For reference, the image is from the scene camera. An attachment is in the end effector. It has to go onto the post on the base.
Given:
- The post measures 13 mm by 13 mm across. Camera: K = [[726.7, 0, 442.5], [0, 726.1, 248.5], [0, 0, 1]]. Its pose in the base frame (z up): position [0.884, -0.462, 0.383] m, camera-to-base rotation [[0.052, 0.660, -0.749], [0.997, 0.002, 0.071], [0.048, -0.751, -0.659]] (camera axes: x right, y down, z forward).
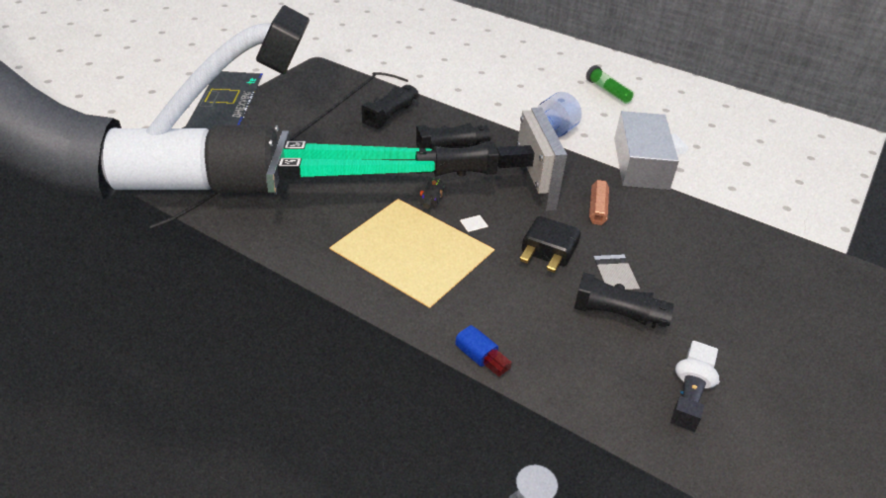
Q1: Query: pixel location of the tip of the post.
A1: (498,157)
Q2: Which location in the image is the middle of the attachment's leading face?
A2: (495,157)
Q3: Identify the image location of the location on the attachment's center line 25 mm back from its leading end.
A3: (466,159)
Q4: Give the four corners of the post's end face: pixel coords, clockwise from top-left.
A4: (497,147), (500,155), (499,168), (495,159)
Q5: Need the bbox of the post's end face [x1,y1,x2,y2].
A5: [495, 147, 500, 168]
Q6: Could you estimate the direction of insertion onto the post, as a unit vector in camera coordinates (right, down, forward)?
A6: [0.98, -0.08, 0.16]
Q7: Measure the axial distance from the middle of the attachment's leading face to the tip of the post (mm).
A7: 5
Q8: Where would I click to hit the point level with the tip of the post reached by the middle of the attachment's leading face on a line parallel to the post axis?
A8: (500,157)
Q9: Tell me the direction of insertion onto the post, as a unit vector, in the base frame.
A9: [-0.12, 0.99, 0.00]
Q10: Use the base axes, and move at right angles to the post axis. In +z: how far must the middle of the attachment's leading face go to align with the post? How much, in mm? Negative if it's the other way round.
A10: -5
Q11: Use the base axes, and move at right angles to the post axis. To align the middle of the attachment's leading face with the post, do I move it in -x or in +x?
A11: -x
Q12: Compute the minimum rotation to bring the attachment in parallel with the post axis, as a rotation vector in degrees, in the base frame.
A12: [0, 0, 0]
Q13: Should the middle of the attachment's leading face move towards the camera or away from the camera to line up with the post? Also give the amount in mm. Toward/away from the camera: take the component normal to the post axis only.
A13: Can't tell exactly from this view: somewhere between 2 mm away and 17 mm away. A closer look or another angle would help.
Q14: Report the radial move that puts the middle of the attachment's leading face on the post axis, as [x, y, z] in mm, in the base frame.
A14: [-6.4, -0.8, -4.6]
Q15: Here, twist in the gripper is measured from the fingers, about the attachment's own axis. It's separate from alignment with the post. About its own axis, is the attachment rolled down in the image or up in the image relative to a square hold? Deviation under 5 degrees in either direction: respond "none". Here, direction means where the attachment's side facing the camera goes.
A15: down
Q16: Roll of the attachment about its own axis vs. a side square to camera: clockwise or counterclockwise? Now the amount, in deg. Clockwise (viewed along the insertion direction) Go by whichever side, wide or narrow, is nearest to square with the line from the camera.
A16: 35 degrees clockwise
